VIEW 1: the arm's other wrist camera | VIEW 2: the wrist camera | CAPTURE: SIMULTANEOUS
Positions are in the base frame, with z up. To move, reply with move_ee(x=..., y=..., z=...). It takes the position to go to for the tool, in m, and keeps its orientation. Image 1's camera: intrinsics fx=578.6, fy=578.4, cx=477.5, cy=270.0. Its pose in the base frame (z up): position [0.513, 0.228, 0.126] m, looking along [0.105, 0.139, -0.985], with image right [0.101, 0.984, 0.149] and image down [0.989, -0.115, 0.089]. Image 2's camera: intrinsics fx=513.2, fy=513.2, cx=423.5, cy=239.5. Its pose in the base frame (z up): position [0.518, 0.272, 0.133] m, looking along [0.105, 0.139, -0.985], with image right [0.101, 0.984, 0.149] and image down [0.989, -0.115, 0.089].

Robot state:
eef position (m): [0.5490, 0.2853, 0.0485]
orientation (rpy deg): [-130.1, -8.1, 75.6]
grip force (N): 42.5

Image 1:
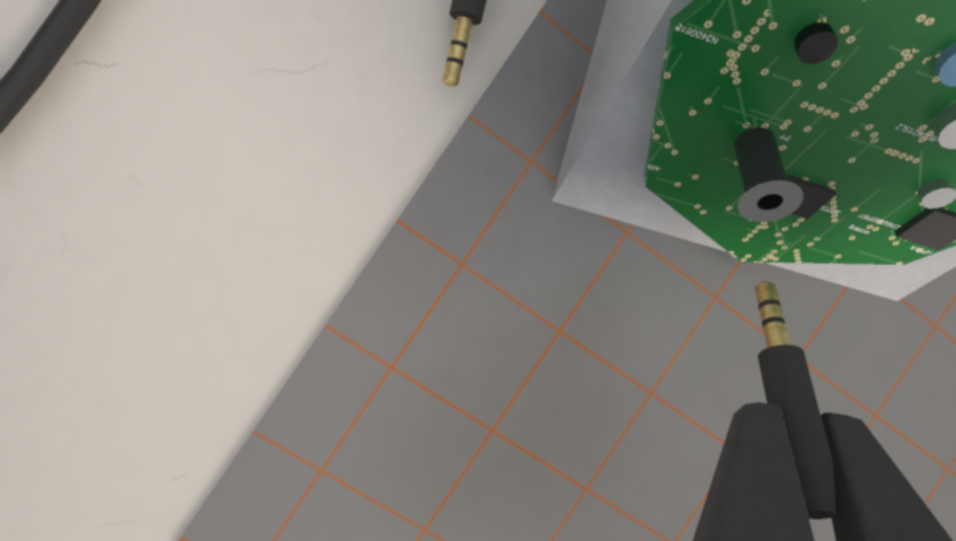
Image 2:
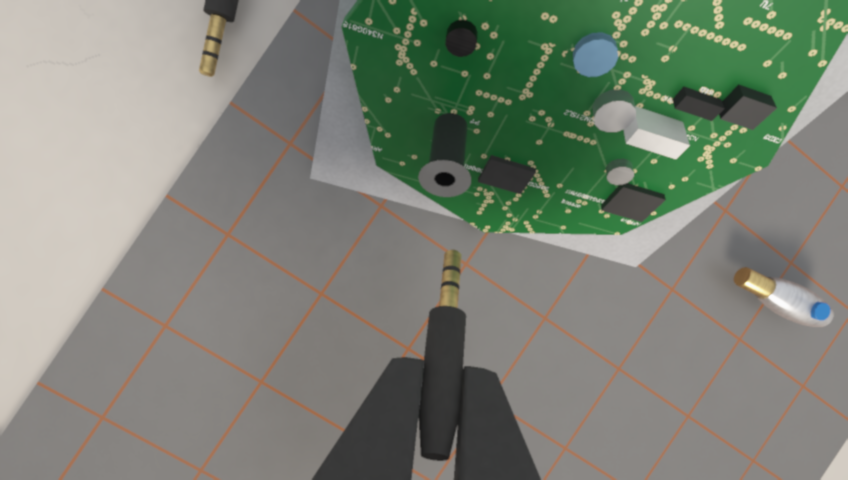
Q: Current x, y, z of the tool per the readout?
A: [0.5490, 0.2853, 0.0485]

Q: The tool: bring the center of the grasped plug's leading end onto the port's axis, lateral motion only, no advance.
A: move_ee(x=0.5398, y=0.2821, z=0.0574)

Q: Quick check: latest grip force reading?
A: 42.5 N
